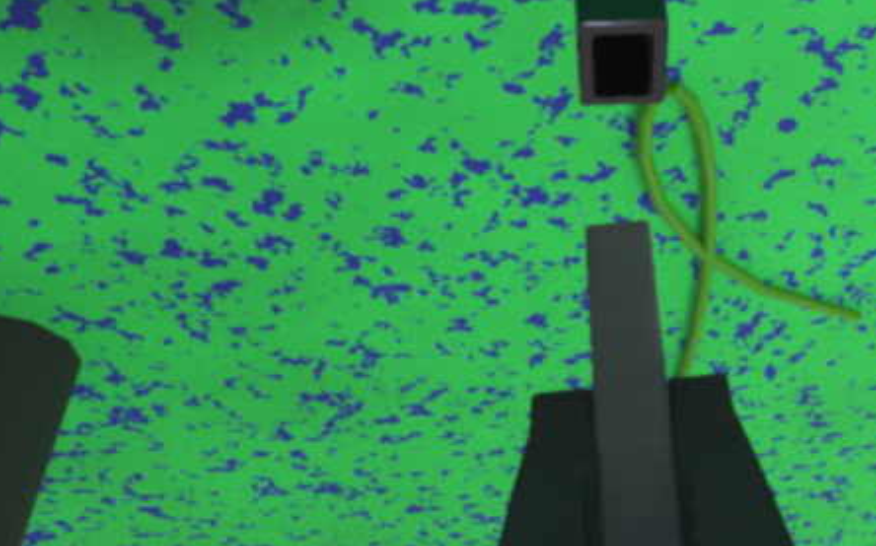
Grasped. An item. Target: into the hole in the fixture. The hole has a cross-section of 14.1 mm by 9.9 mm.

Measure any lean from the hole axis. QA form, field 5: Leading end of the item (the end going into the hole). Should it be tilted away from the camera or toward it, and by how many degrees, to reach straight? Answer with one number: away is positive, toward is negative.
-2°

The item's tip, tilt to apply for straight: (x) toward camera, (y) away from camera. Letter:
x

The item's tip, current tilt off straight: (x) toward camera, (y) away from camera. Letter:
y

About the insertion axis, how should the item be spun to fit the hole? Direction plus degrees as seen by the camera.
CW 3°

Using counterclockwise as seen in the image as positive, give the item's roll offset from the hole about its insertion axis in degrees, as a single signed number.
3

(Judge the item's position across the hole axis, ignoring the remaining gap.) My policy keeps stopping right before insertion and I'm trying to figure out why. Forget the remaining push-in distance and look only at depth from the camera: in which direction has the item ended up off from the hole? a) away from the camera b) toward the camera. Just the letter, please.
a

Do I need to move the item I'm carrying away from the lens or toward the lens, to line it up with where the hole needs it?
I need to move it toward the lens.

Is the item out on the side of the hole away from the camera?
Yes

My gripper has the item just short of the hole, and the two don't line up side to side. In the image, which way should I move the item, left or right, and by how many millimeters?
Right, 3 mm

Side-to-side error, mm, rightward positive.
-3 mm
